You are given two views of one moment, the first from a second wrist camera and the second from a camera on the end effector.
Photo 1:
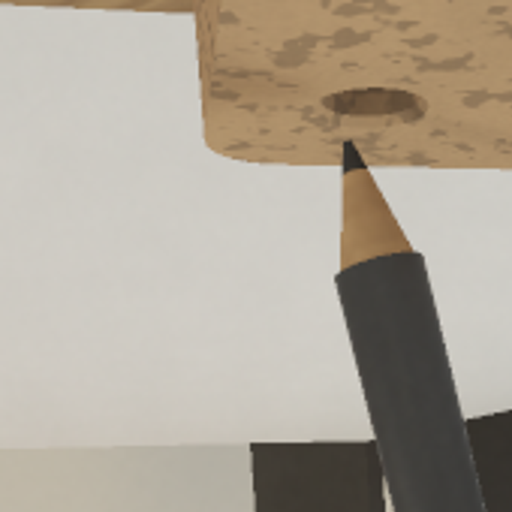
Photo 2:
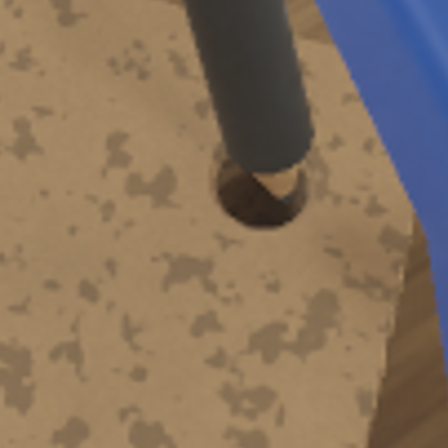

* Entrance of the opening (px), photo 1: (370, 108)
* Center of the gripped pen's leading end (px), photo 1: (347, 142)
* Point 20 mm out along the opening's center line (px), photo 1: (382, 321)
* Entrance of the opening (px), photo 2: (262, 181)
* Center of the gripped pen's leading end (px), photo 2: (285, 200)
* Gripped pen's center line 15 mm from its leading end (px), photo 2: (263, 113)
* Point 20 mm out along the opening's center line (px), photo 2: (272, 63)
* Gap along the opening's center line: 4.4 mm
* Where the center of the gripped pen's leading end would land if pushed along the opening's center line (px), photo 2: (282, 225)
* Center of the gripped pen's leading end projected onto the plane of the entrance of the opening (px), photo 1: (344, 92)

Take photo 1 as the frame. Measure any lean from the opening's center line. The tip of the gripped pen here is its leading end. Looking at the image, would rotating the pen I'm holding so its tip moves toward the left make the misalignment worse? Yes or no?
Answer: Yes

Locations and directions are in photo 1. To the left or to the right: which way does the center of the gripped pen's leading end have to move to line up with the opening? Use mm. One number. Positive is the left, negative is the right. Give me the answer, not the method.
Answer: -2.4

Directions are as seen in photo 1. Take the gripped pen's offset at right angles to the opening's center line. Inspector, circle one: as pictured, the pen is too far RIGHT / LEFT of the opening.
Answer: Left

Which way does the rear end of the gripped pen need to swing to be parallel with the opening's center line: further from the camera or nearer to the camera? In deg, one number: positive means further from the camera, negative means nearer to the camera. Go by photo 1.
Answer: 2

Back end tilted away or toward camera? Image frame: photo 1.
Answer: toward

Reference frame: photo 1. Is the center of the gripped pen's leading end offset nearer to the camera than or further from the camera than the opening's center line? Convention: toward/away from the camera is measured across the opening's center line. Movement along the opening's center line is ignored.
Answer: Nearer

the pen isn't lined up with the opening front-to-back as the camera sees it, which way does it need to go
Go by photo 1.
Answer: back, away from the camera
